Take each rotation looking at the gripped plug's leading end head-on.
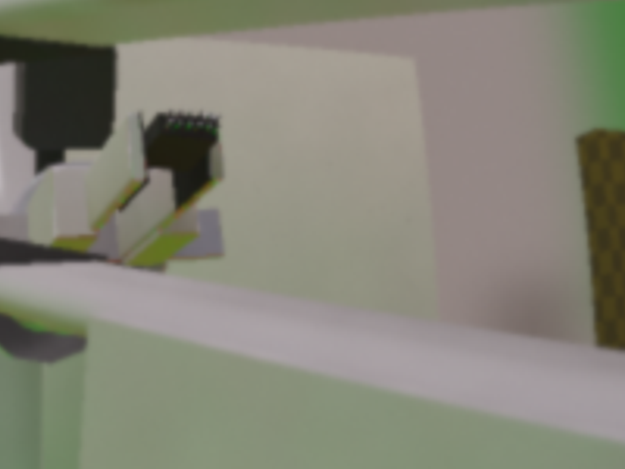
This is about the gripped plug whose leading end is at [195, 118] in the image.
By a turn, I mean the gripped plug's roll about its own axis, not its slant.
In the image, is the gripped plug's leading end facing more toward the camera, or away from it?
toward
